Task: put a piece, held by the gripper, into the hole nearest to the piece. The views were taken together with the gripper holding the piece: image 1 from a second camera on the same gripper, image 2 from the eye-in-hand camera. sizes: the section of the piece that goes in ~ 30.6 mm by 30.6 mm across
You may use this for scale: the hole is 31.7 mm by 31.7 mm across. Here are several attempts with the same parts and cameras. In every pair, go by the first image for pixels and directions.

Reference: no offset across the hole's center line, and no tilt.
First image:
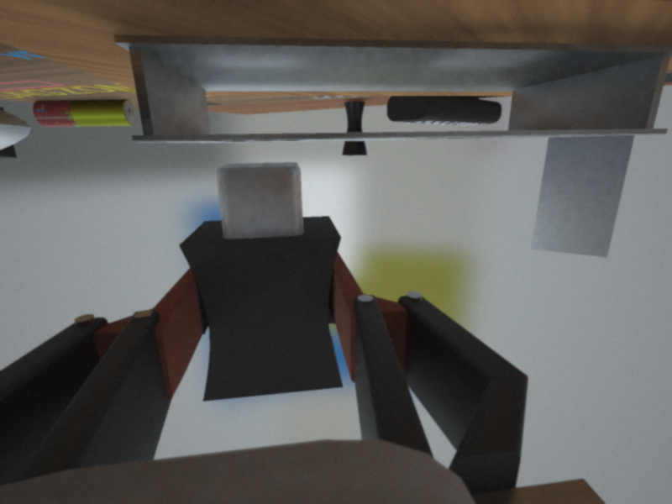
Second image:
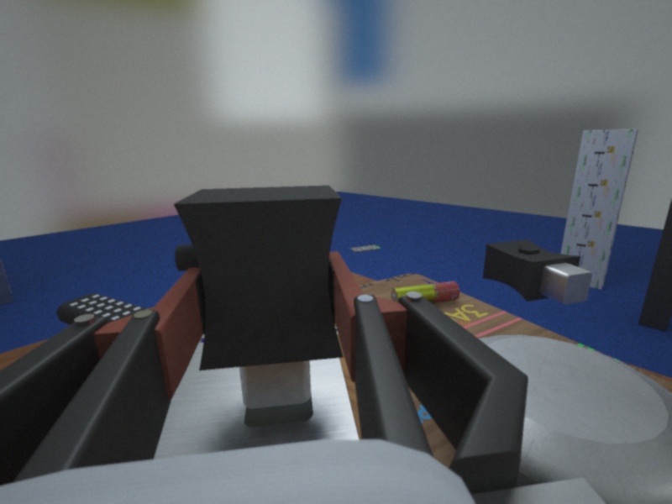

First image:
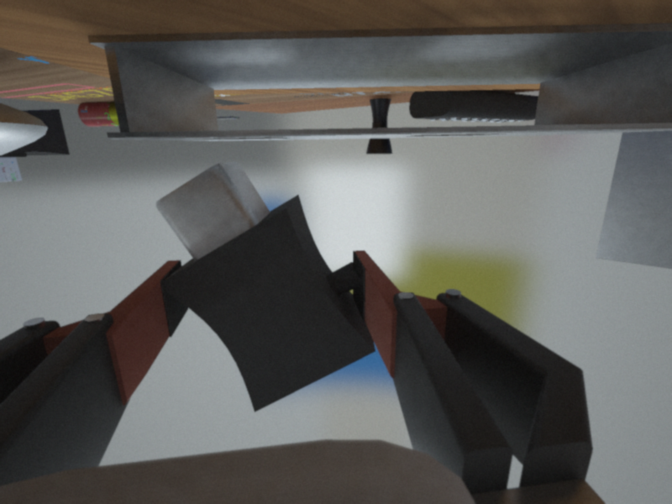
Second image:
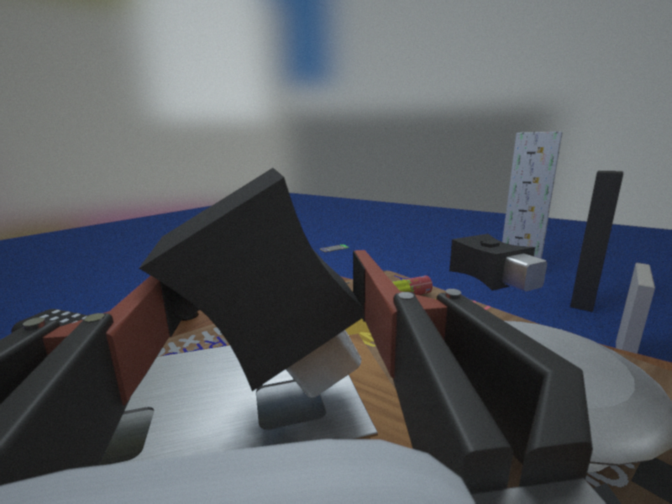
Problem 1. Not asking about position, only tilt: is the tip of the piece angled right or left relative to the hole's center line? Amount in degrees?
27 degrees left

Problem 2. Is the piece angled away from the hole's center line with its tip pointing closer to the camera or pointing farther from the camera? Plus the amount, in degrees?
11 degrees farther

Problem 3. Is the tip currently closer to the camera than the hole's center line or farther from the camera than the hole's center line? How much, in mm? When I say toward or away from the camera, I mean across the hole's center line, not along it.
7.8 mm farther

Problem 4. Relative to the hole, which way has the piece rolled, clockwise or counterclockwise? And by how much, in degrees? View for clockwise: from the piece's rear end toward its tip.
1 degree clockwise

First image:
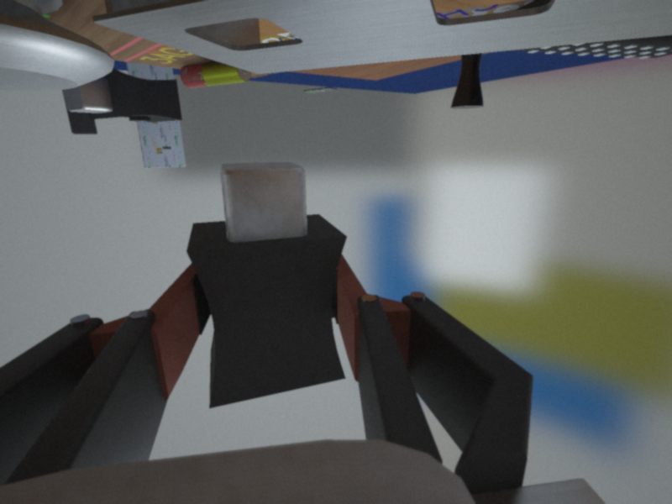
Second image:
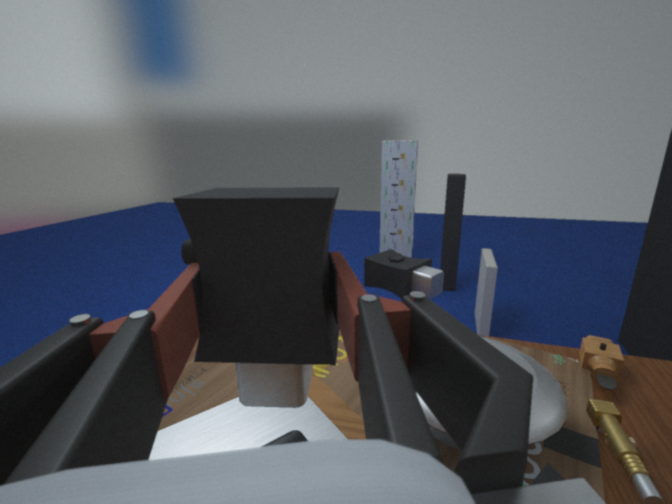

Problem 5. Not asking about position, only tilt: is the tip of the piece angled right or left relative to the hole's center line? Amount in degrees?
0 degrees

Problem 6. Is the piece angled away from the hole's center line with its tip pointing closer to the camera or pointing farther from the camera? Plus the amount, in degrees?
2 degrees closer

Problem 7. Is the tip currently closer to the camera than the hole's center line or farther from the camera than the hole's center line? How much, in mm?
1.6 mm farther
